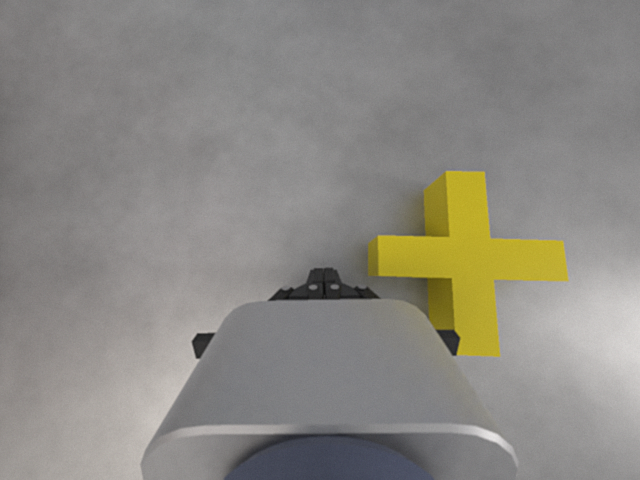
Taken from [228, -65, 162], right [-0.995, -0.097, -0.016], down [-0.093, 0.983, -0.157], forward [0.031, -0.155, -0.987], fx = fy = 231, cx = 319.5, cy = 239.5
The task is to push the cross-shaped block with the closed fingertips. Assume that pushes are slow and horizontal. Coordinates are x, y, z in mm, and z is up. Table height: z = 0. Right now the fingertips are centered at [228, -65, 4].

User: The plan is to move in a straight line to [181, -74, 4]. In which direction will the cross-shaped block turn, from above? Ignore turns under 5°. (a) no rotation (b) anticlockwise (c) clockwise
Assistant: a

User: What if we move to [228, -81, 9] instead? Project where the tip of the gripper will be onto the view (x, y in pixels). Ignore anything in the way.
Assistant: [326, 252]

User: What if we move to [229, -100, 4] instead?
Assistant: [326, 225]

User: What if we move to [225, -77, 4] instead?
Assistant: [329, 259]
